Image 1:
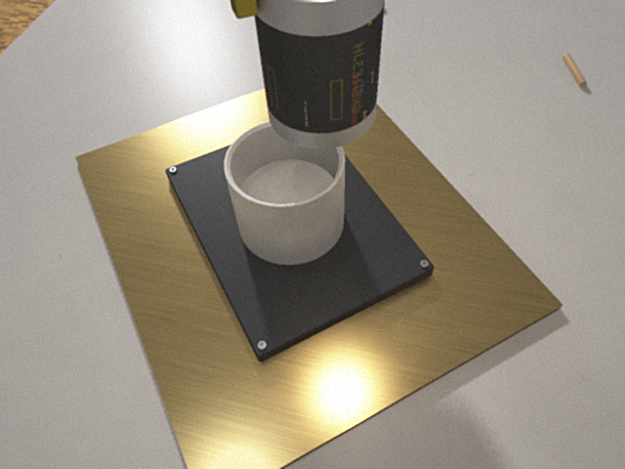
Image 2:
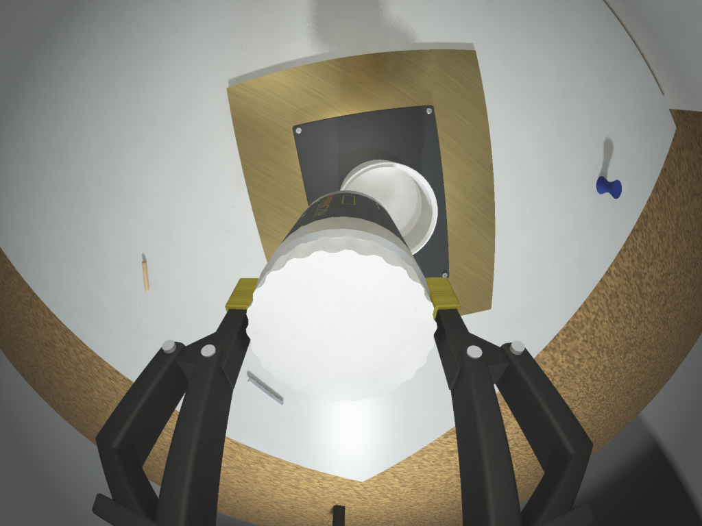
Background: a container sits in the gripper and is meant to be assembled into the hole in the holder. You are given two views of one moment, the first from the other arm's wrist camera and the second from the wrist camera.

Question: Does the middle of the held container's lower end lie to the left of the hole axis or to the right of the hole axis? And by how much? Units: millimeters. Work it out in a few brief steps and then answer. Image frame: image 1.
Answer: Leading end at [322, 113], hole at [284, 159]
Gap along the axis ≈ 17.0 mm
Pushed straight in, it lands at [322, 134]
Its miss has a component of 40.0 px to the right
Scale that way ≈ 1.65 px/mm
Offset = 40.0 / 1.65 = 24.2 mm
So: Right, 24.2 mm

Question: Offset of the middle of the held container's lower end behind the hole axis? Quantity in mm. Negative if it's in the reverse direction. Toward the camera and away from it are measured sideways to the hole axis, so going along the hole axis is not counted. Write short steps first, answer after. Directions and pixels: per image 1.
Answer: Image 1: leading end at [322, 113], hole at [284, 159]
Image 2: leading end at [346, 239], hole at [387, 214]
Let g be the gap along the axis, d the offset away from image 1's camera, and s the offset to the right in image 1
s ≈ 24.2 mm
In image 1 it looks 24.5 mm out along the axis: 0.7 g + 0.72 d - 0.04 s = 24.5
In image 2 it looks -30.5 mm across the axis (right is positive): -0.71 d - 0.71 s = -30.5
Solving: g = 17.1 mm, d = 18.8 mm
So: 18.8
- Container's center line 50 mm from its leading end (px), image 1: [319, 37]
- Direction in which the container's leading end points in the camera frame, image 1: [0.03, 0.58, 0.81]
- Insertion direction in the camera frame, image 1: [0.03, 0.58, 0.81]
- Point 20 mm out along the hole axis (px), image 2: [391, 221]
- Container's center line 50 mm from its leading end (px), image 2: [344, 271]
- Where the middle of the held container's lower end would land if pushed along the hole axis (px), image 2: [346, 231]

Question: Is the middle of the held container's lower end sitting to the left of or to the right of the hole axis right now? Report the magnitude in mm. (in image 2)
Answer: Left, 28.2 mm
